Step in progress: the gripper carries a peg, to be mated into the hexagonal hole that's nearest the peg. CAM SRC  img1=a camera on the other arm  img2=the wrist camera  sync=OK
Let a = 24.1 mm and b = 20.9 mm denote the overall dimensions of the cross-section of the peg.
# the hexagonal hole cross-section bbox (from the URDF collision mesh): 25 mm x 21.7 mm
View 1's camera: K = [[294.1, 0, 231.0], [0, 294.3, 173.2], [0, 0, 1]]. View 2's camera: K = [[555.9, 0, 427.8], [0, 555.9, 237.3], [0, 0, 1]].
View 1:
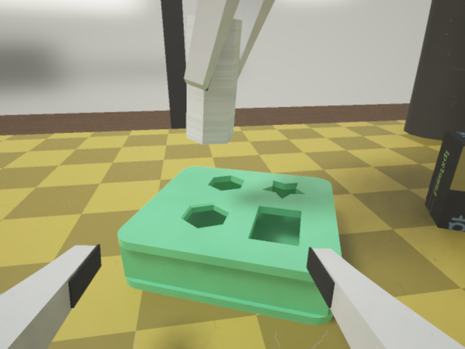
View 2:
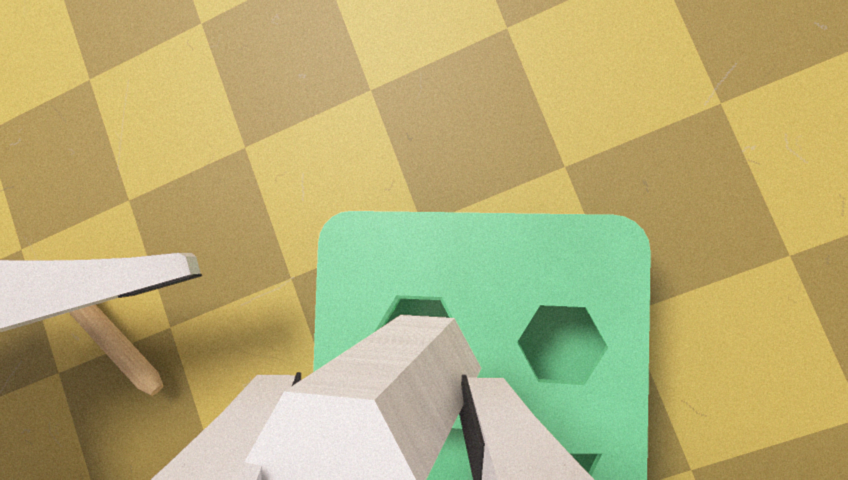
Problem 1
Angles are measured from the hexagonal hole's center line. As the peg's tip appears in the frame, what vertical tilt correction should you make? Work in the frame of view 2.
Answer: Tip tilted down
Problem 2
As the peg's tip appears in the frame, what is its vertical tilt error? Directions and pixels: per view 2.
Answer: Tip tilted up
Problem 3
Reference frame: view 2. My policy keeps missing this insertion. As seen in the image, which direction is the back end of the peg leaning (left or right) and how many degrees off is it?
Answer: Left, 3 degrees
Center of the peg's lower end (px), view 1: (210, 136)
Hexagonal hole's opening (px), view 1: (206, 214)
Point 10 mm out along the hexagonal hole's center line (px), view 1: (205, 197)
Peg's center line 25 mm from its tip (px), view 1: (212, 86)
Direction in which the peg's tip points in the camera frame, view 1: [-0.07, 0.89, 0.45]
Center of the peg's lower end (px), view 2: (426, 363)
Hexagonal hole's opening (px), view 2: (417, 336)
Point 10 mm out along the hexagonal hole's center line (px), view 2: (410, 341)
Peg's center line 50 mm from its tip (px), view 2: (338, 465)
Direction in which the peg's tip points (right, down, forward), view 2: [0.23, -0.05, 0.97]
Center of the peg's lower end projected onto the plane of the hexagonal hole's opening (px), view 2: (452, 338)
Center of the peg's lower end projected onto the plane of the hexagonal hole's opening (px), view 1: (212, 205)
